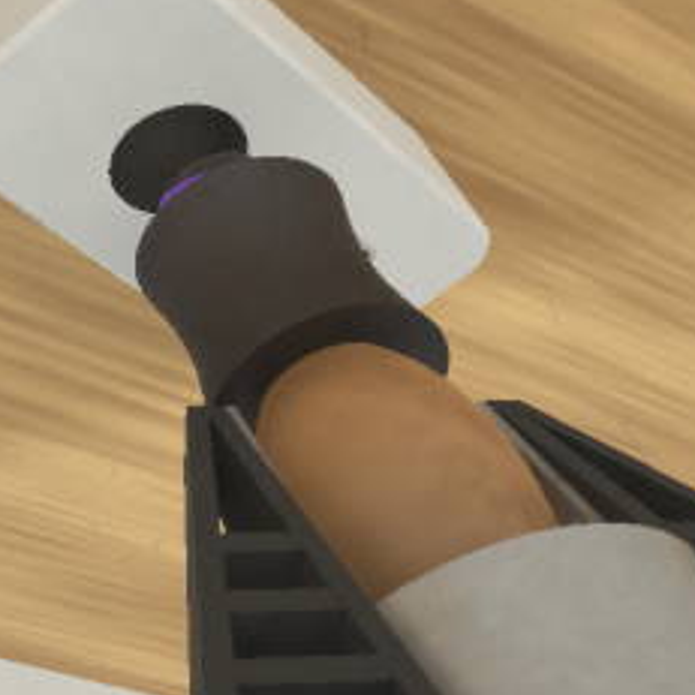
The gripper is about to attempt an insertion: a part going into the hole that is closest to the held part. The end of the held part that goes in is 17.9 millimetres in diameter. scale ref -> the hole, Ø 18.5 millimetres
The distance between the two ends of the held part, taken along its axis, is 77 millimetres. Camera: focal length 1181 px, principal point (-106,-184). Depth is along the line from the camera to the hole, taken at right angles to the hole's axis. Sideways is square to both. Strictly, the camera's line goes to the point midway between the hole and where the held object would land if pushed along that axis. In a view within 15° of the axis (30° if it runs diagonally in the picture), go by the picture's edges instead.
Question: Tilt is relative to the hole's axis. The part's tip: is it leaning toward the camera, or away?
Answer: toward
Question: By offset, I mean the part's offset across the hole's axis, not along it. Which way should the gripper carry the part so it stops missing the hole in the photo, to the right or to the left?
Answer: It should carry it to the left.
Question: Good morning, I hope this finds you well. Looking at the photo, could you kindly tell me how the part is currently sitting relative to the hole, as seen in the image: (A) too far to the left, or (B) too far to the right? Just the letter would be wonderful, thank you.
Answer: B
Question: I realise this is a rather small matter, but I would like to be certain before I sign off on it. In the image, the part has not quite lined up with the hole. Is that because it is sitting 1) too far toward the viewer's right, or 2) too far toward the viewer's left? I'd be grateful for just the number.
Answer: 1
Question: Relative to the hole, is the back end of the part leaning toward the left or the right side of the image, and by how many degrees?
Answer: Toward the right side, 3.5 degrees
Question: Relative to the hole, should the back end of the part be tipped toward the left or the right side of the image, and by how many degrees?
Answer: Toward the left side, 3.5 degrees
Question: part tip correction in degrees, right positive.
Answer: 3.5
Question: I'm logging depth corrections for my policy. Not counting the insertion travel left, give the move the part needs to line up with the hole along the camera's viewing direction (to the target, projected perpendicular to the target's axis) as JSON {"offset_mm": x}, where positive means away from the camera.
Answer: {"offset_mm": 3.4}
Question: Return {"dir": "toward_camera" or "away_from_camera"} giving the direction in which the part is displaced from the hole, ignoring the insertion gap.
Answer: {"dir": "toward_camera"}
